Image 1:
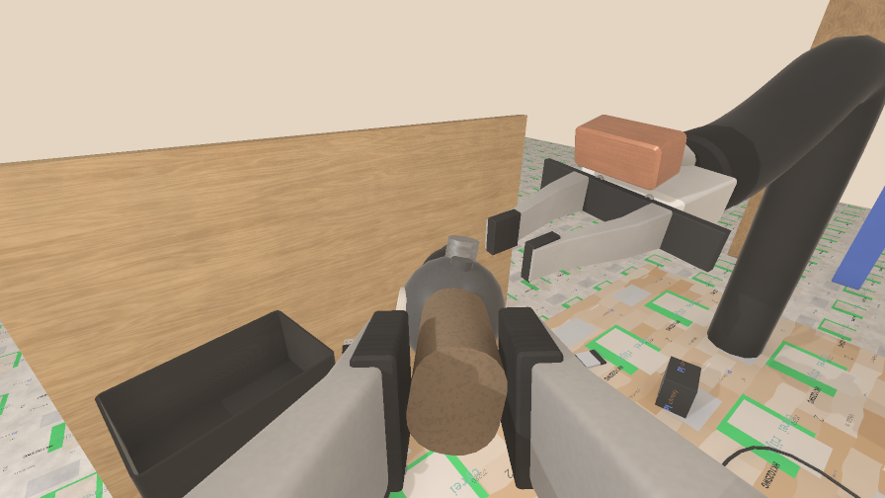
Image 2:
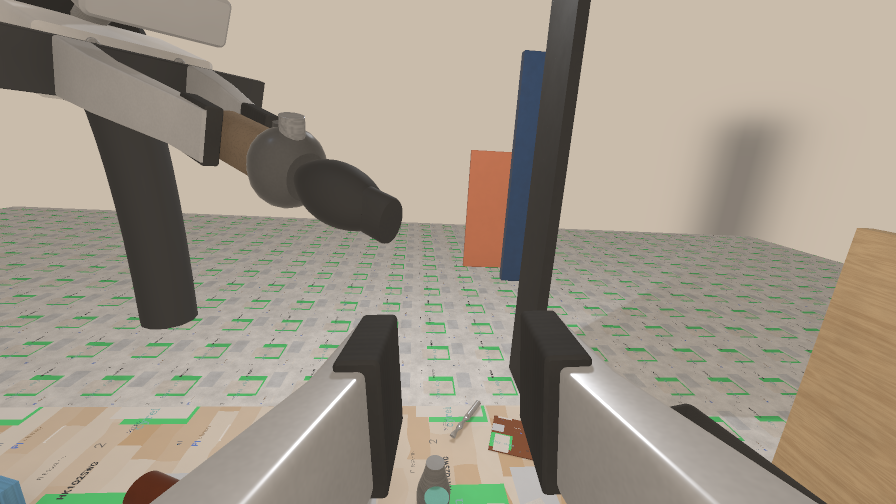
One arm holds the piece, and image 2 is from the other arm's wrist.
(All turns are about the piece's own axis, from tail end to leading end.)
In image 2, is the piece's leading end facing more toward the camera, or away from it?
toward
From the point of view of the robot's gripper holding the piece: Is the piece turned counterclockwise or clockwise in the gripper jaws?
clockwise
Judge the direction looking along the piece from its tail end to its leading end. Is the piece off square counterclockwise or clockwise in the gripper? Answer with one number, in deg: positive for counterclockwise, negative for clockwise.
-11
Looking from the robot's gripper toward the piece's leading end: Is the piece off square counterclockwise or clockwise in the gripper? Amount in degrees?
clockwise, 11°
